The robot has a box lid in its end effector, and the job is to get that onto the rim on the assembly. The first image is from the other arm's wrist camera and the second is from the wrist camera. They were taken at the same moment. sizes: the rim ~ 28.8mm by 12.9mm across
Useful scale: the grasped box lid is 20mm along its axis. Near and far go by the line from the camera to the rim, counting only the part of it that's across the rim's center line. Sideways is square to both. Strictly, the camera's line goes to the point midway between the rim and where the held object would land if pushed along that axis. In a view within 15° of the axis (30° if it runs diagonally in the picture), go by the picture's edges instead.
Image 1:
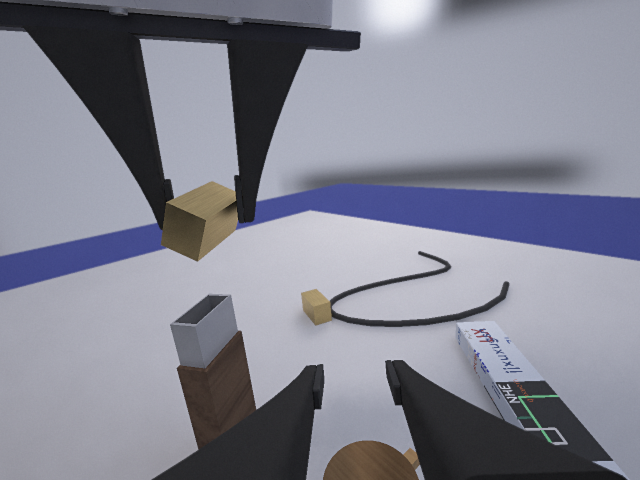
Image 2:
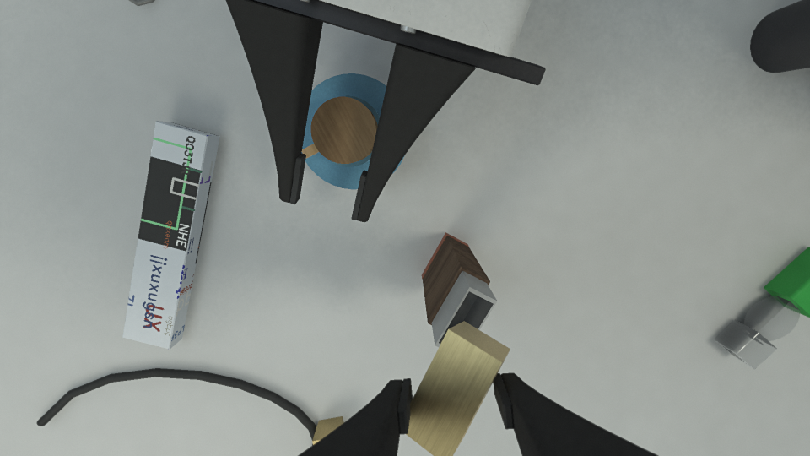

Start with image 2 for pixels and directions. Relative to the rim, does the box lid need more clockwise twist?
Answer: Yes.
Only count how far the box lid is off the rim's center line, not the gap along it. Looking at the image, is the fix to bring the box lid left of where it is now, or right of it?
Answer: The fix is to bring it right.
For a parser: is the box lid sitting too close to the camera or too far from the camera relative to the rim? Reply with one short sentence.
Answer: It is too far from the camera.
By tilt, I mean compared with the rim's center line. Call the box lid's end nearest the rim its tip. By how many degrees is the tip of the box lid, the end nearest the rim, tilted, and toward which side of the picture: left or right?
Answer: 15° to the right
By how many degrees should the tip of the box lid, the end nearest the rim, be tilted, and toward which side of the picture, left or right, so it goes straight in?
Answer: 15° to the left
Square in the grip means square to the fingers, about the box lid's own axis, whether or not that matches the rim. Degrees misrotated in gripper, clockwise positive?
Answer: +33°
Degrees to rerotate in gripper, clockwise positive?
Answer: -33°
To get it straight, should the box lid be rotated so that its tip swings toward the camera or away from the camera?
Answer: Toward the camera
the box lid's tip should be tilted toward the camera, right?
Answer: yes
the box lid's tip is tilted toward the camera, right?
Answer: no
